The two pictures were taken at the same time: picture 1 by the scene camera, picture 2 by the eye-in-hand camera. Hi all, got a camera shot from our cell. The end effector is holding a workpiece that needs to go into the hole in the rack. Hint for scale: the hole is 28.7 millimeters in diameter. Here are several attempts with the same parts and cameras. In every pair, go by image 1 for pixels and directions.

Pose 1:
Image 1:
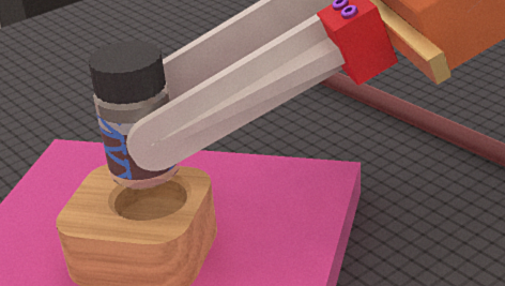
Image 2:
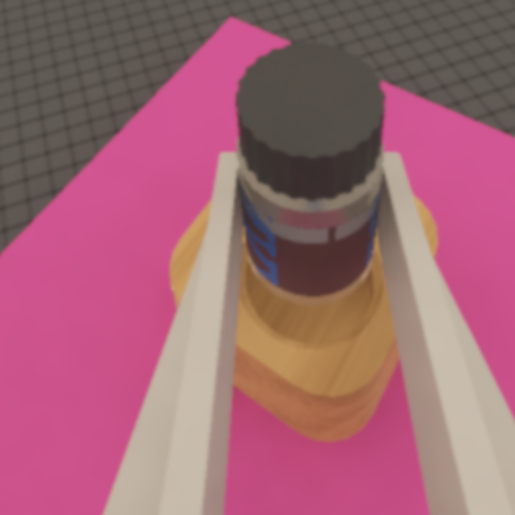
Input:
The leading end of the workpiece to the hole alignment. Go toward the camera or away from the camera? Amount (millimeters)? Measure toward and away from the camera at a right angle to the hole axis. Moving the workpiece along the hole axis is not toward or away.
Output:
0 mm
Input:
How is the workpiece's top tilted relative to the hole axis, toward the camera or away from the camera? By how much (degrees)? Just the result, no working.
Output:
0°
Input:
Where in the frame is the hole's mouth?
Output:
(150, 195)

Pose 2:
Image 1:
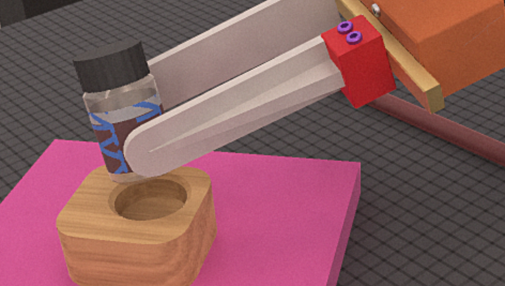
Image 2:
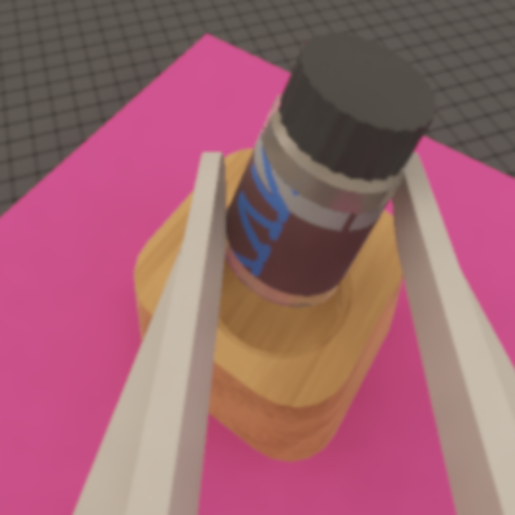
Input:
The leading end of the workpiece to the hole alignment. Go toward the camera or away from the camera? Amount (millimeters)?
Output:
0 mm
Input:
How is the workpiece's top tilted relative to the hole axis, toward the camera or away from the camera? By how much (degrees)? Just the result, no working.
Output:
16° away
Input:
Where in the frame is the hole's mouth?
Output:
(150, 195)

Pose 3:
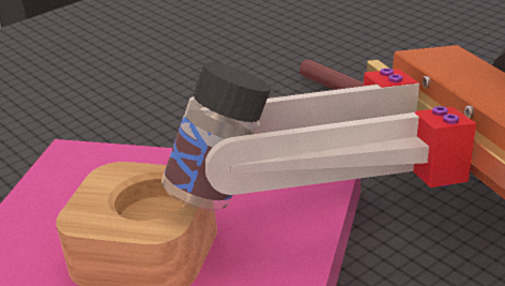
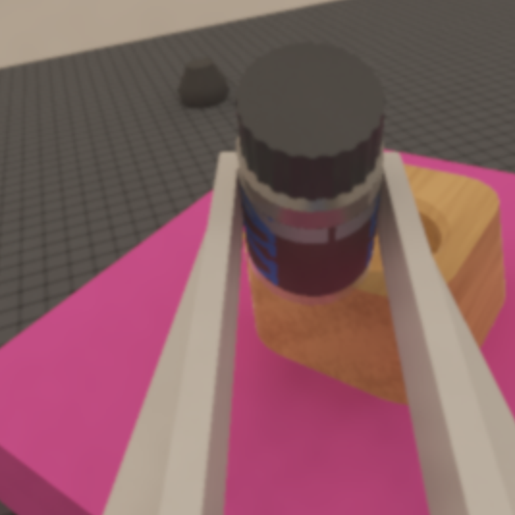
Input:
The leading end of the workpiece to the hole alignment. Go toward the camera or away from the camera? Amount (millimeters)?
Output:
13 mm away
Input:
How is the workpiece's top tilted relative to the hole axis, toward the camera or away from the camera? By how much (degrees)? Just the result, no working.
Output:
10° away
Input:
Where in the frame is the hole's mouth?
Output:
(150, 195)

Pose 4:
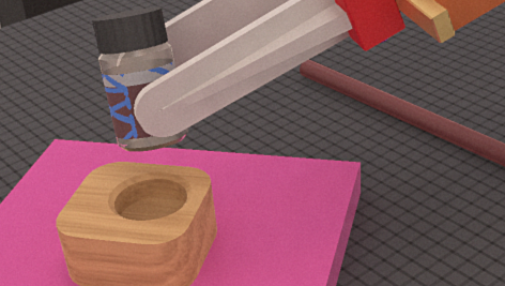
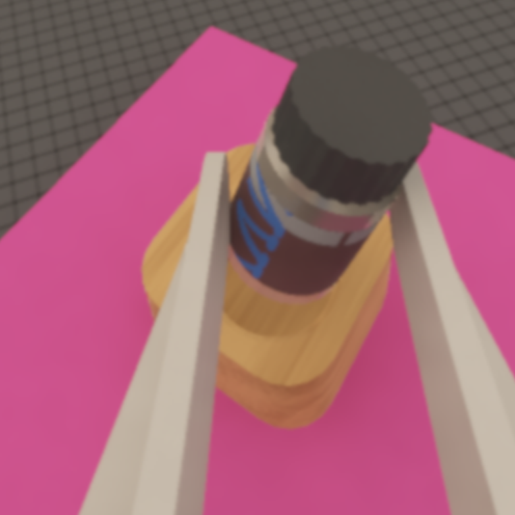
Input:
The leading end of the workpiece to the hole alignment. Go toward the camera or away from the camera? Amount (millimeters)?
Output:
3 mm toward
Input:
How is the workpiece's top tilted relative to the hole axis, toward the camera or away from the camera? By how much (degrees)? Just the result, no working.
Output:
18° away
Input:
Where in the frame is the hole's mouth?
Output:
(150, 195)
